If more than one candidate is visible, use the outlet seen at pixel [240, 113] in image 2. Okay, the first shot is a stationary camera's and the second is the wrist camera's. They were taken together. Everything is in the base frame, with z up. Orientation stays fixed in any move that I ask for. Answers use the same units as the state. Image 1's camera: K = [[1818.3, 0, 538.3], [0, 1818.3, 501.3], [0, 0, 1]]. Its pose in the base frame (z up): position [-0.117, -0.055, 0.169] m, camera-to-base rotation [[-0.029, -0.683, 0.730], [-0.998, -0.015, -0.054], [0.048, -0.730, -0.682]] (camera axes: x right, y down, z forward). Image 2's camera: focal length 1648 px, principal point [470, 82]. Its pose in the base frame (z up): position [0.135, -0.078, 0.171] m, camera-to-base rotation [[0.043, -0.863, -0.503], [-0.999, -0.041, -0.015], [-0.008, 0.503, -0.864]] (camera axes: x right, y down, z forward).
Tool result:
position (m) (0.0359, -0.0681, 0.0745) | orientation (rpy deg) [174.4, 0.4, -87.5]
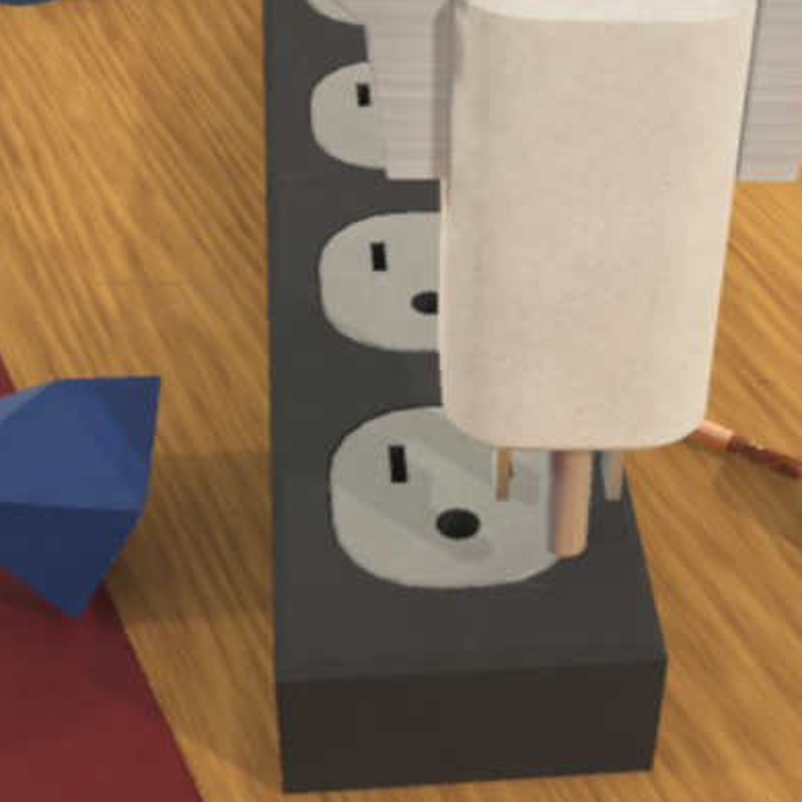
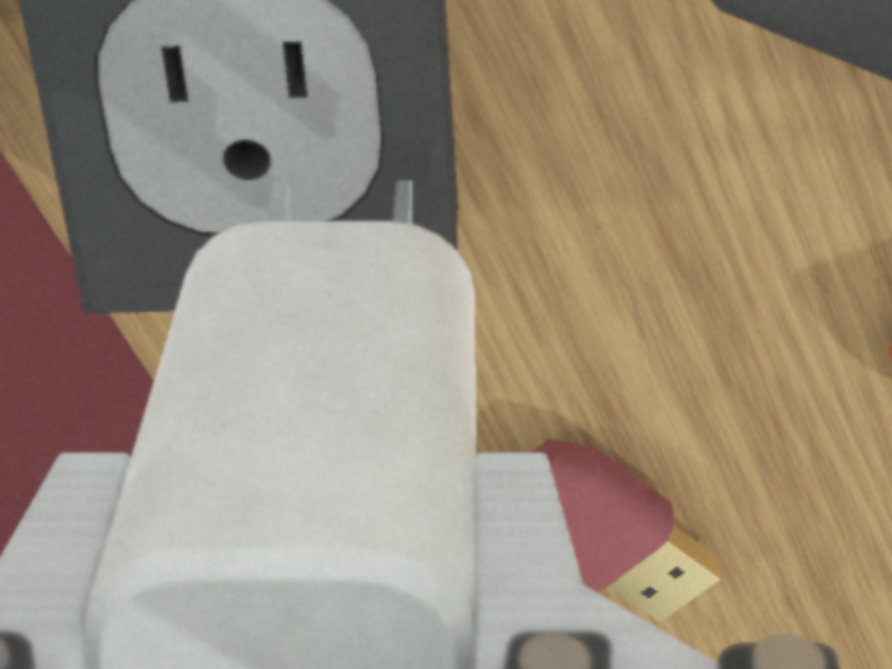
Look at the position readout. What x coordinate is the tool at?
0.0359
